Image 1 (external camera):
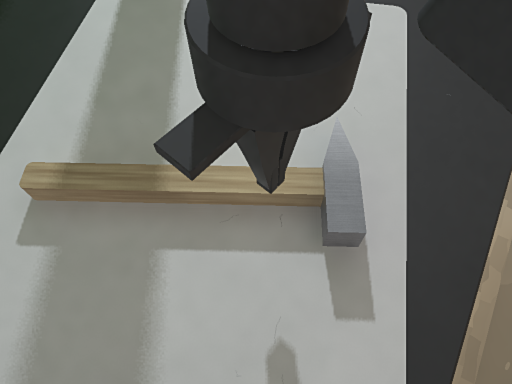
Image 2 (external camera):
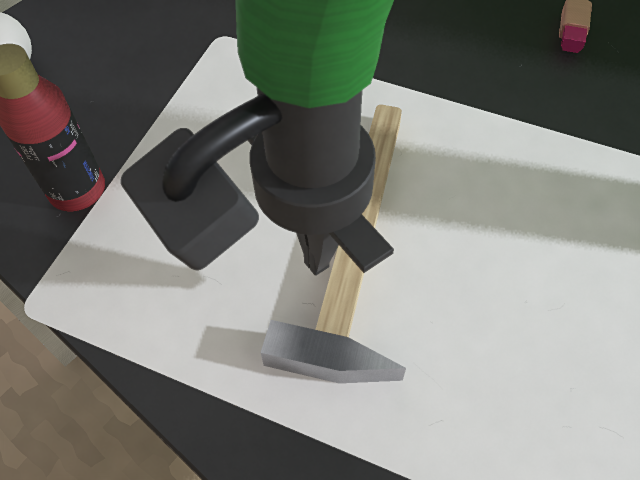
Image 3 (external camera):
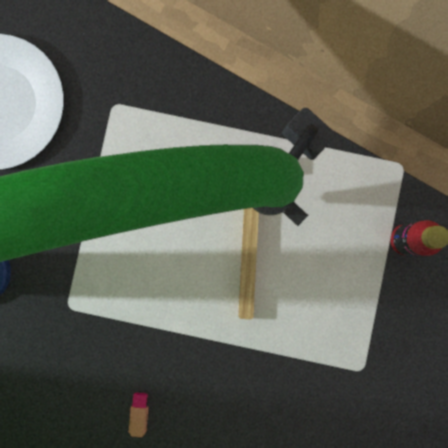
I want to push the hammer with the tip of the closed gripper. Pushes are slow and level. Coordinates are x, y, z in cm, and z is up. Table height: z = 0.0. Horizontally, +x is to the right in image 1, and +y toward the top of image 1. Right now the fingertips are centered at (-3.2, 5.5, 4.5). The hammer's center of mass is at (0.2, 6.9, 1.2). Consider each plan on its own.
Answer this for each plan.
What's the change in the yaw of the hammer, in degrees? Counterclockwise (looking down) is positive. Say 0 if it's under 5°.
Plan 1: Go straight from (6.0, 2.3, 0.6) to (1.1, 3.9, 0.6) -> -19
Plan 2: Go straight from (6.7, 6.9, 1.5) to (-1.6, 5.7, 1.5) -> -27
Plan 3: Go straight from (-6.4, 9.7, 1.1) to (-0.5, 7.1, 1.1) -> 26
